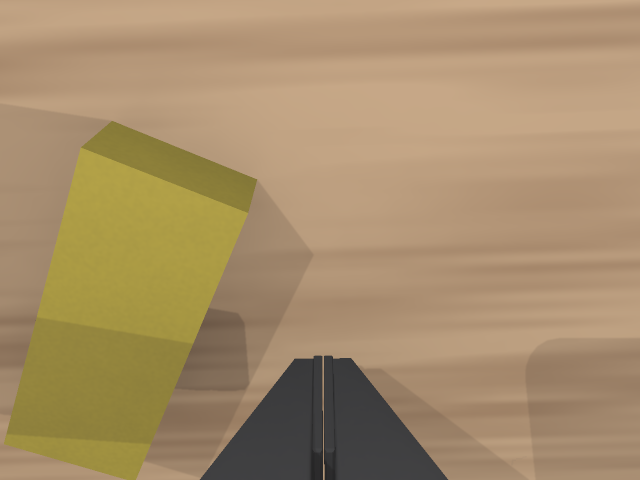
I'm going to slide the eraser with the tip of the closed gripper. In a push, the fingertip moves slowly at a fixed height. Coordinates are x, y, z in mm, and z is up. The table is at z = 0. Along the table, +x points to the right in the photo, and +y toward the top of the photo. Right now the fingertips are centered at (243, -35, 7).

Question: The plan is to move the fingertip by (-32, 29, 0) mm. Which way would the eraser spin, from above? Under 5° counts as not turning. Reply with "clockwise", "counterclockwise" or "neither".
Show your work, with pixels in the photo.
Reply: The push goes from (323, 394) to (86, 230).
In the photo, it goes mostly left.
The center of mass is at (124, 318). Projected to the push's height, it's at (121, 323).
The push's line passes above the center of mass.
Pushing left, above the center of mass, turns it counterclockwise.
Answer: counterclockwise

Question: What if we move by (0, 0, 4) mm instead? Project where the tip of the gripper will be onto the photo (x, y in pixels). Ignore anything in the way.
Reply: (322, 411)

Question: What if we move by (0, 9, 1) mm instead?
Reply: (323, 349)
